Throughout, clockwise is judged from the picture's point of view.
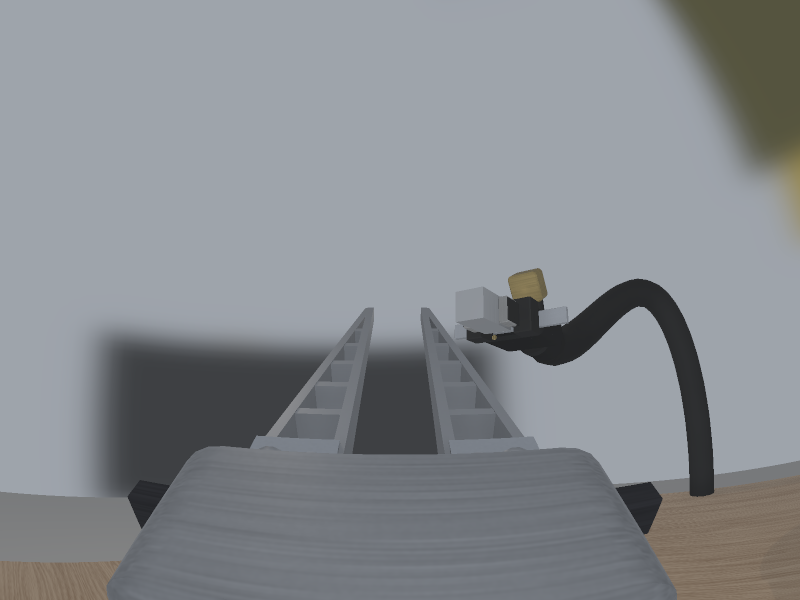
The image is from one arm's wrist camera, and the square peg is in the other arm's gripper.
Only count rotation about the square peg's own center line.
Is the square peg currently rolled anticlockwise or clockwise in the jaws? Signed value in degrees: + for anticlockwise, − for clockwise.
0
